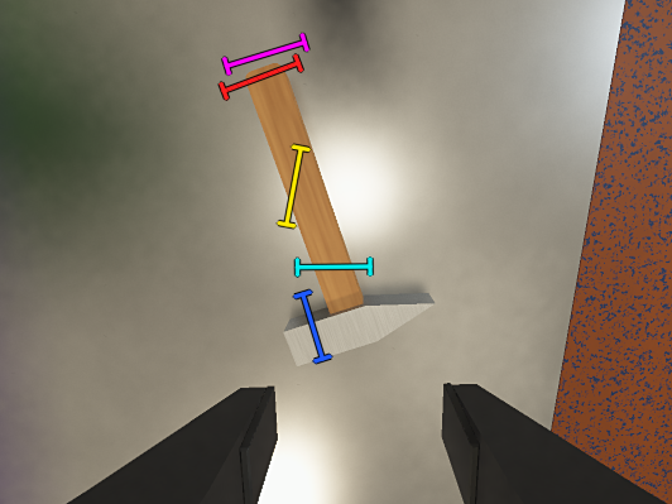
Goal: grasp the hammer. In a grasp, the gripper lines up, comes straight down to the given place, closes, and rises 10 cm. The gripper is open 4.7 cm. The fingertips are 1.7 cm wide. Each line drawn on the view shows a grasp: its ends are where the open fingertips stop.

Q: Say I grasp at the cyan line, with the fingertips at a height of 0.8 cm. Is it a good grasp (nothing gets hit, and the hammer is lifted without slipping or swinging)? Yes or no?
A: Yes
